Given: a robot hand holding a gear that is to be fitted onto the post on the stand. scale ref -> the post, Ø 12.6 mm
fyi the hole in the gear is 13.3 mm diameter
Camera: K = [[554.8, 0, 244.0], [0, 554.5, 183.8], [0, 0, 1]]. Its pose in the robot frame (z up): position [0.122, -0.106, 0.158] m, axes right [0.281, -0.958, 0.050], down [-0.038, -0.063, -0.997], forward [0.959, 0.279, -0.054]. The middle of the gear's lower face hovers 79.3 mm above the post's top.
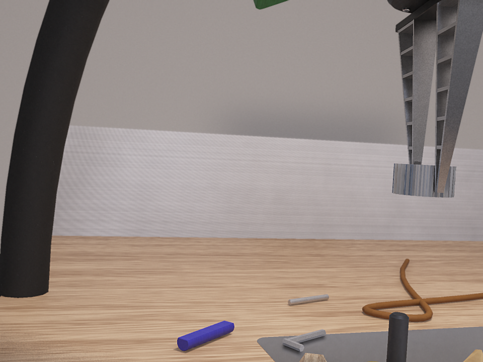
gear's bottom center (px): (422, 194)
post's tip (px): (399, 314)
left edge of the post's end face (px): (392, 313)
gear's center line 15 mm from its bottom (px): (424, 171)
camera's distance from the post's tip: 38.8 cm
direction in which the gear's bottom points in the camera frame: [-0.05, 1.00, 0.05]
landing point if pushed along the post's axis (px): (414, 315)
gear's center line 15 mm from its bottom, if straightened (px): (424, 171)
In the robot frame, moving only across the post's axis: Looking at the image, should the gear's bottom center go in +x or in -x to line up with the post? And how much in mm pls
Unclear from this view: probably between 7.0 mm -x and 4.0 mm +x. A closer look or another angle would help.
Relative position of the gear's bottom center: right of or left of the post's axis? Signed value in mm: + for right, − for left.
9.4
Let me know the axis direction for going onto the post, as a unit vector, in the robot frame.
[0.00, 0.00, -1.00]
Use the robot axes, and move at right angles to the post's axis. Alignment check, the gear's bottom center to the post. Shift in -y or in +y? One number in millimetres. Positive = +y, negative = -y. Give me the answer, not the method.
9.5
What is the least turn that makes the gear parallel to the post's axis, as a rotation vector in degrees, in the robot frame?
[0, 0, 0]
